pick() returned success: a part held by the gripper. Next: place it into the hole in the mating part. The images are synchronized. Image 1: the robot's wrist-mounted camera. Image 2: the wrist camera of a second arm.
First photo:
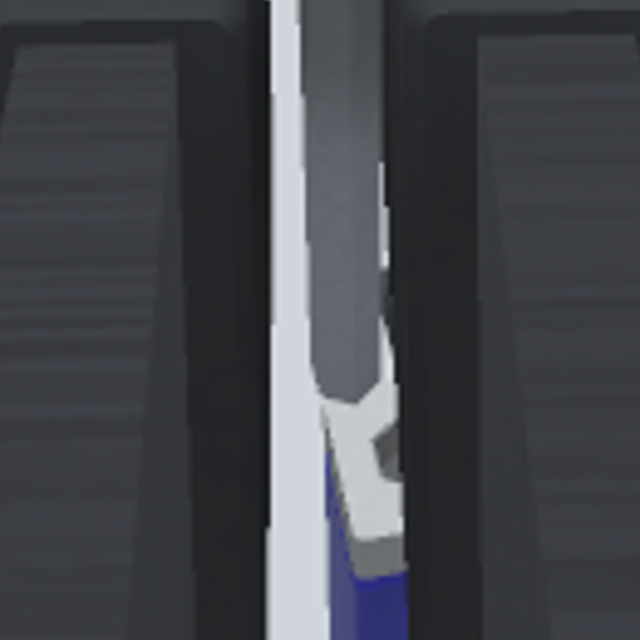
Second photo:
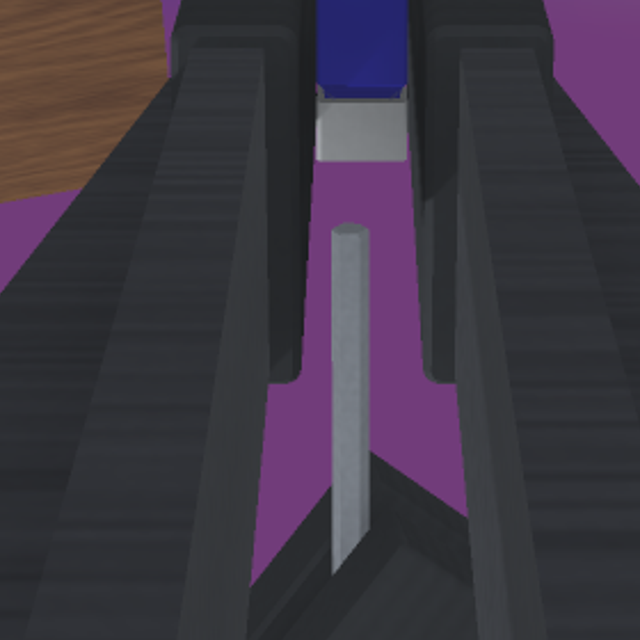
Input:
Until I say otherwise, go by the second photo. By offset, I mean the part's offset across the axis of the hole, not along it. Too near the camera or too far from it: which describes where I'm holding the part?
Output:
Too far from it.
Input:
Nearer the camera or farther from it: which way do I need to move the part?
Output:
Nearer the camera.
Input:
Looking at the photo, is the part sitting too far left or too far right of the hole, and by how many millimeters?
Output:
Too far left, 1.0 mm
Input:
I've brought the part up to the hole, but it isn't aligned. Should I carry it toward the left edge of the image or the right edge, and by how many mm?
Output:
The right edge, 1.0 mm
